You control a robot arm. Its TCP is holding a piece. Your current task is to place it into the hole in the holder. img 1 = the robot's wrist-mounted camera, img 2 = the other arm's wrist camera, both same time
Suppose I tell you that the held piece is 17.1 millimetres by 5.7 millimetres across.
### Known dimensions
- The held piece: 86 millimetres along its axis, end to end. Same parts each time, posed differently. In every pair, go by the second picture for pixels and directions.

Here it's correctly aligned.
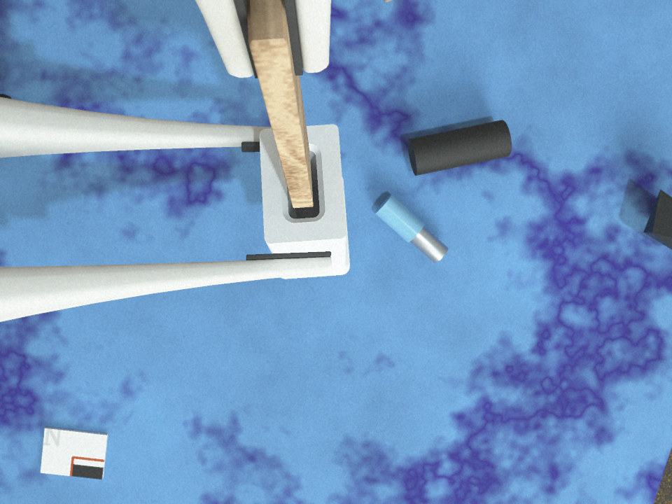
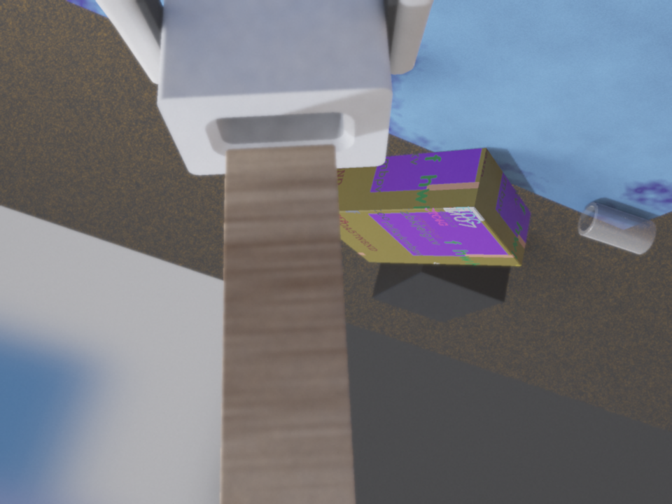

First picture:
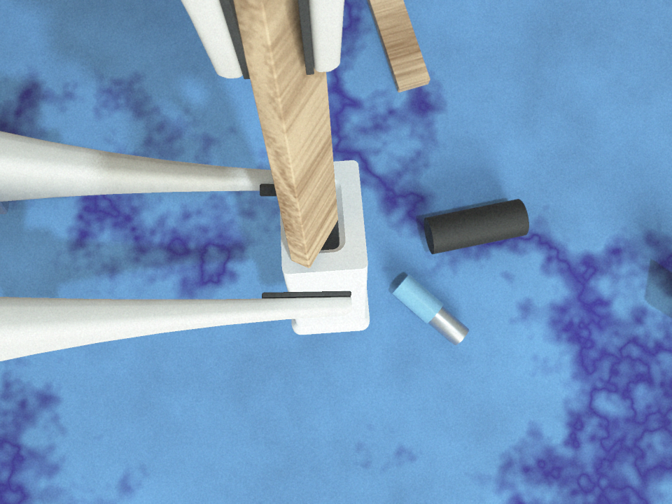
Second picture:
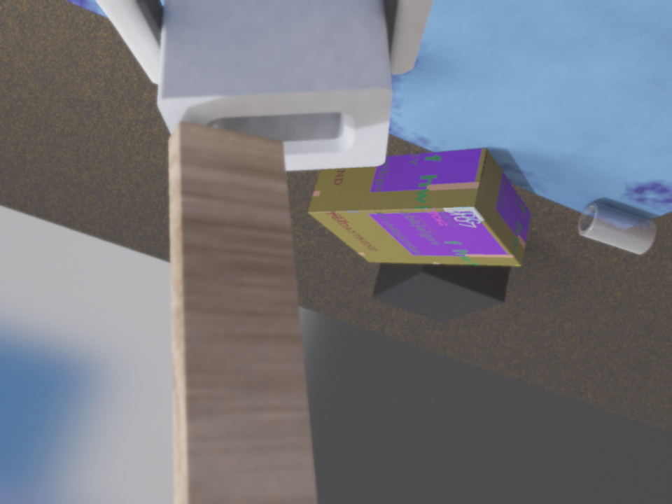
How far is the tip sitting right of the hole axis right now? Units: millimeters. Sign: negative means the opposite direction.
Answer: -8.6
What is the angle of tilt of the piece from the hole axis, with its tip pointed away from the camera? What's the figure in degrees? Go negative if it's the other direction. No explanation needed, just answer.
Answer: 1
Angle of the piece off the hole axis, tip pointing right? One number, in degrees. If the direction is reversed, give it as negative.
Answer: -3

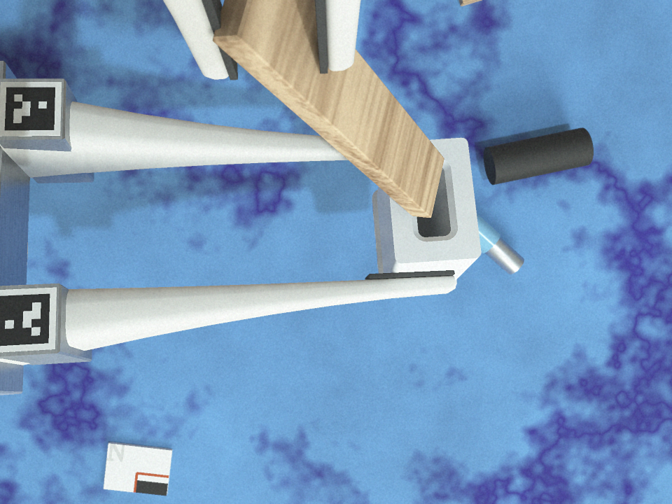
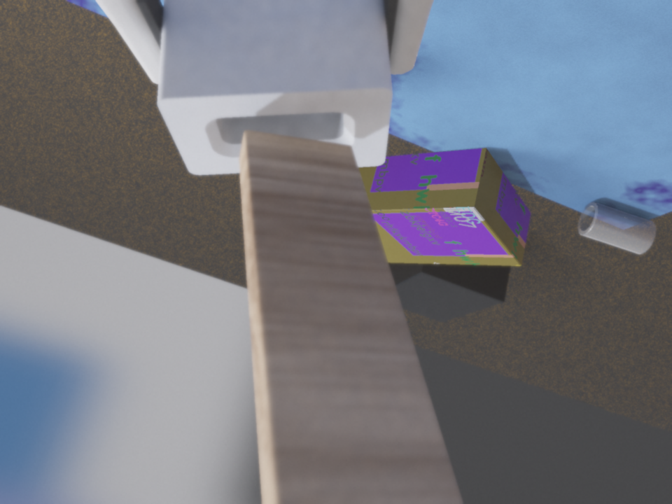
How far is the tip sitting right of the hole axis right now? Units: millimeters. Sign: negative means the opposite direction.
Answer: 2.2
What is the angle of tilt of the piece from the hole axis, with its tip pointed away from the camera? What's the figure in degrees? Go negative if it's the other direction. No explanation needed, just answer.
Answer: 27
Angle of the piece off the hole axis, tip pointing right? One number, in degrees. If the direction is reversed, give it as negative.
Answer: -5

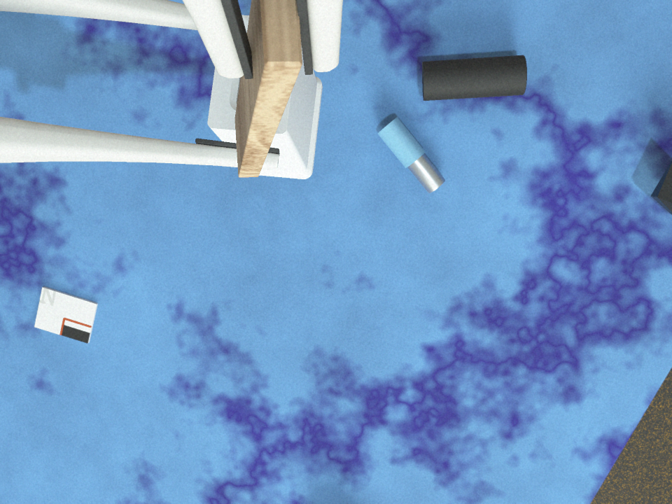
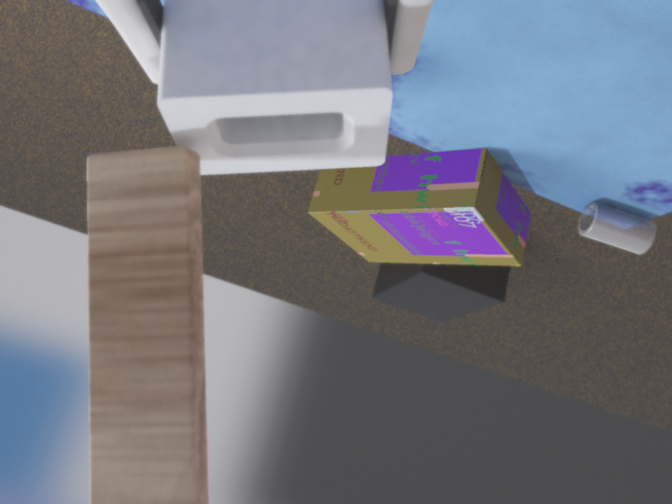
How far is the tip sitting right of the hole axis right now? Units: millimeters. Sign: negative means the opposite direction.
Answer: -21.7
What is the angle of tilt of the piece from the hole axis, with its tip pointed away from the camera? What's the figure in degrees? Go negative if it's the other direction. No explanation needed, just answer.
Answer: -16
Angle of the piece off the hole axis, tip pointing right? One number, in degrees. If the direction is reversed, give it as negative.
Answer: -3
